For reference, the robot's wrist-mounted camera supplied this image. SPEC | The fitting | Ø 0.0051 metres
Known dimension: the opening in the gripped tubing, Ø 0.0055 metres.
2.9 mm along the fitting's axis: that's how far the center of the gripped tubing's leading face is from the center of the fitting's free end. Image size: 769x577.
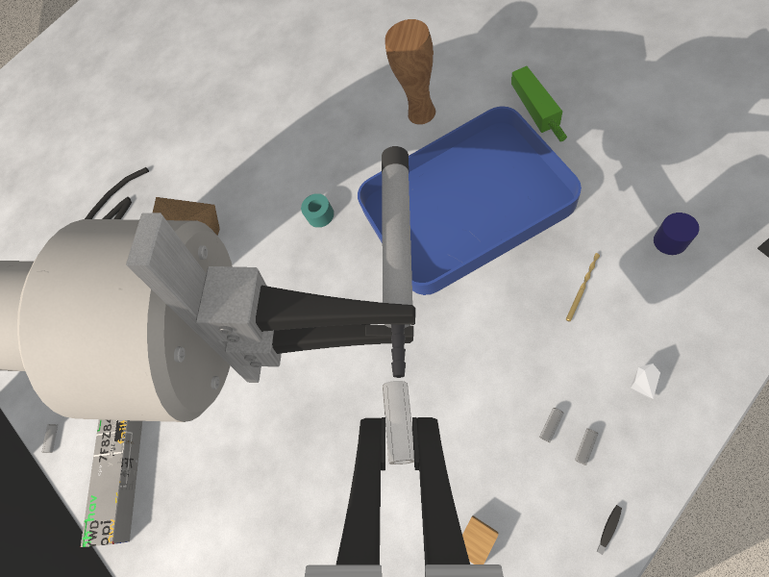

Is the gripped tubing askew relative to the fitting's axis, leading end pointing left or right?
left

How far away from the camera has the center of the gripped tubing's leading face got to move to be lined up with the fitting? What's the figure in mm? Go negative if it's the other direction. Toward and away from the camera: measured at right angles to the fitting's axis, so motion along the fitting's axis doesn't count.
0.2

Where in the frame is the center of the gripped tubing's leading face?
x=394, y=384

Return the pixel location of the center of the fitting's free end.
x=398, y=376

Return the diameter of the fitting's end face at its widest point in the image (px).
11

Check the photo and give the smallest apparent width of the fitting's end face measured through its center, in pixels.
3

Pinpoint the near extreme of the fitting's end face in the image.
x=398, y=374

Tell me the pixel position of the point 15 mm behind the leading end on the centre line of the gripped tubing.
x=399, y=429

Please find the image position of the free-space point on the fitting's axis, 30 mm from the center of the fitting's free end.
x=400, y=469

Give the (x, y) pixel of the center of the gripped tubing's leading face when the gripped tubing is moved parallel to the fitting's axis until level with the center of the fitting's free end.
x=394, y=376
